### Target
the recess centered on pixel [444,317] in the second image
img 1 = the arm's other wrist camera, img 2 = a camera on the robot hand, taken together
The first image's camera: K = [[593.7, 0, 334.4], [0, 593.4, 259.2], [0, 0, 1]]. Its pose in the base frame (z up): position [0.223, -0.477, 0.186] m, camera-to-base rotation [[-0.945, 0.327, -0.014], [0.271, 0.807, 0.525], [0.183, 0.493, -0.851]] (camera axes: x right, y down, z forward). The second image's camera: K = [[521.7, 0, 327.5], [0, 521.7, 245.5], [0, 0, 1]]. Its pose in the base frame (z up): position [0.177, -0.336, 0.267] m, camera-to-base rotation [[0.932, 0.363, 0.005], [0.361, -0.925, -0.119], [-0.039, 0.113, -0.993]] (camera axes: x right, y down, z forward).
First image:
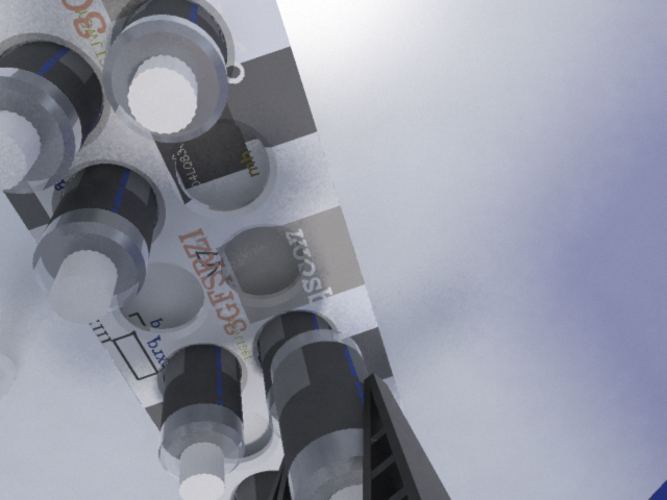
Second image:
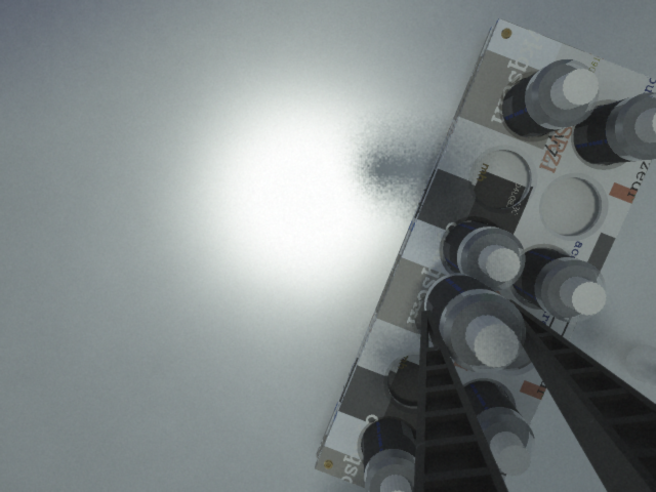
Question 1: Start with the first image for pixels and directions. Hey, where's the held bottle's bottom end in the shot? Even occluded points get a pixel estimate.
[315, 362]
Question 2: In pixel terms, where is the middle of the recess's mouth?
[263, 267]
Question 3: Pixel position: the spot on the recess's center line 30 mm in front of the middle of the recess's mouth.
[272, 319]
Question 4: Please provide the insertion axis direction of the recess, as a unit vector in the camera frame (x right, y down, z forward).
[-0.18, -0.49, 0.85]
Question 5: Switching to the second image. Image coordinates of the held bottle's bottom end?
[455, 304]
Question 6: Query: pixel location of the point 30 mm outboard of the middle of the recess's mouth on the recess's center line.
[456, 335]
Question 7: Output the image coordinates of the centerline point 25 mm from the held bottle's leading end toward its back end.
[469, 318]
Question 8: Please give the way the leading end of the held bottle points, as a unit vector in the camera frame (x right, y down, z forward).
[0.05, -0.09, 0.99]
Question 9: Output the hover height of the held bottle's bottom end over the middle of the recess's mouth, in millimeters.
38.0 mm
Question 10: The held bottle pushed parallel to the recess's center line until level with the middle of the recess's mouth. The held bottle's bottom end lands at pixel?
[439, 286]
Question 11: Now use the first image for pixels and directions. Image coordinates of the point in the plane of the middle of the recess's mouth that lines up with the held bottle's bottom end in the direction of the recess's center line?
[298, 291]
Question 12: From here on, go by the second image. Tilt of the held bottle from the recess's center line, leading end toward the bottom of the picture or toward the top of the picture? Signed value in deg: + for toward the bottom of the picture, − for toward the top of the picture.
1
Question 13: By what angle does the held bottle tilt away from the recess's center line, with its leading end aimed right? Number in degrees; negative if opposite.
0
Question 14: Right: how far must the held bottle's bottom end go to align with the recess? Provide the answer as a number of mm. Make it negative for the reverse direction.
2.4
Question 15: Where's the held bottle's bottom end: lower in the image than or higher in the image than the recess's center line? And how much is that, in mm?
higher, 15.3 mm
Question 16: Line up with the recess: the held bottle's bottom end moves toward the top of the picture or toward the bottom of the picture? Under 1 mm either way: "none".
down
